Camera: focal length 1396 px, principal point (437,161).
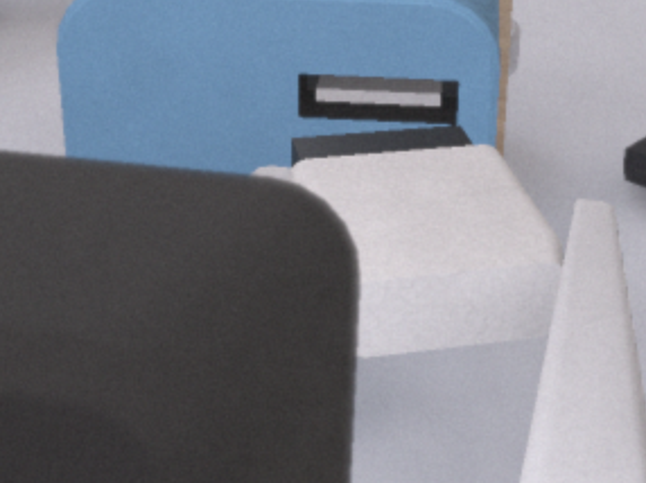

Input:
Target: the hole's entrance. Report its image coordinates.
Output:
(378,99)
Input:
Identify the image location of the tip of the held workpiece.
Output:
(376,152)
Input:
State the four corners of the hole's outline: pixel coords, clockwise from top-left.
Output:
(297,73), (459,80), (457,124), (298,117)
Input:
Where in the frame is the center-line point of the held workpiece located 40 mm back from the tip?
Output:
(449,292)
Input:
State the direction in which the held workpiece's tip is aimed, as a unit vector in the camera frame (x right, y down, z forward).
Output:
[-0.26, -0.43, 0.87]
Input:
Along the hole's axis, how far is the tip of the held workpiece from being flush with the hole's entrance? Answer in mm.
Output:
22 mm
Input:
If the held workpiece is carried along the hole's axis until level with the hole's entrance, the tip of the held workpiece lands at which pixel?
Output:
(386,94)
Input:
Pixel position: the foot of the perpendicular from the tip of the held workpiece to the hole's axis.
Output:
(367,157)
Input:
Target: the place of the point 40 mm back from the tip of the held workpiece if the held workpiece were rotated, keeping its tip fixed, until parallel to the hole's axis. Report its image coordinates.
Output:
(352,292)
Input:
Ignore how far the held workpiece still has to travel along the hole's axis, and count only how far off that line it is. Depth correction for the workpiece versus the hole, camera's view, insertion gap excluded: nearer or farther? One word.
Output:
farther
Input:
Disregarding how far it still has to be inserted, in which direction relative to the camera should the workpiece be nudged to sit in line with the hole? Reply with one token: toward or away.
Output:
away
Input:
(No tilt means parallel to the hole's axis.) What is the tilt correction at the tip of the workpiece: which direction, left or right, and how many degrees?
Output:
Right, 17°
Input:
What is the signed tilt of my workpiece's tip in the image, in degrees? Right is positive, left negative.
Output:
-17°
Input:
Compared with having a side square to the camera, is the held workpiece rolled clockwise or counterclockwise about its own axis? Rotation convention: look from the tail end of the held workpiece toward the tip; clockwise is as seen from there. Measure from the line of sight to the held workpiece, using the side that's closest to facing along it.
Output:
Clockwise
